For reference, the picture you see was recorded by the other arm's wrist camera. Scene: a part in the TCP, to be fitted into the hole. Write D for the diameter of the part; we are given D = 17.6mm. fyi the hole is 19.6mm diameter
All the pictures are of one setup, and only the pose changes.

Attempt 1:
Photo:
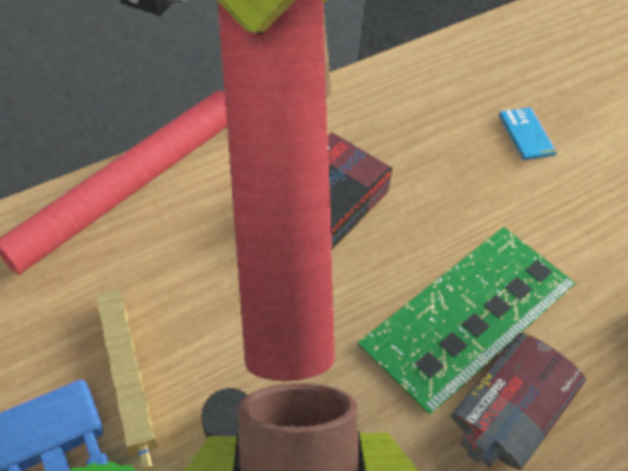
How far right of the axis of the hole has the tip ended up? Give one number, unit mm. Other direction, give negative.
-1.3
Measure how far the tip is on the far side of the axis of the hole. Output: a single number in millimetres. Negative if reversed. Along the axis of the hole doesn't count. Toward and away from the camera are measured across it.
-2.4
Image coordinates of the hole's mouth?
[297, 404]
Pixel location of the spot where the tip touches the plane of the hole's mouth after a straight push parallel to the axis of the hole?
[291, 409]
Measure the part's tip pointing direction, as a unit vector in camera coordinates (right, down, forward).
[0.05, 0.96, 0.29]
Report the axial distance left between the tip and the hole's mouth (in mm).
10.3 mm

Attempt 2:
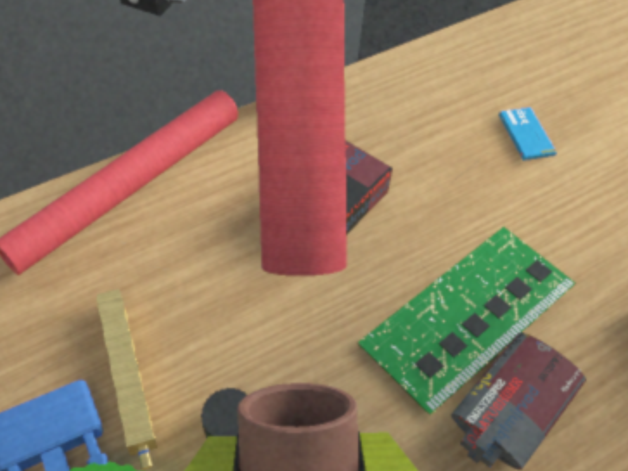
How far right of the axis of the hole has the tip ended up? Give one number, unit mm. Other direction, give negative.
2.0
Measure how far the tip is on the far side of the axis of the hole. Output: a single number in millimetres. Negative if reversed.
9.5
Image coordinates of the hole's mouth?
[297, 404]
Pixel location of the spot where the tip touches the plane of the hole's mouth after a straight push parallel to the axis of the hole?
[306, 386]
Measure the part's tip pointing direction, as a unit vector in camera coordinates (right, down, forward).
[0.02, 0.98, 0.18]
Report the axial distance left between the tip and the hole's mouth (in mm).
26.0 mm
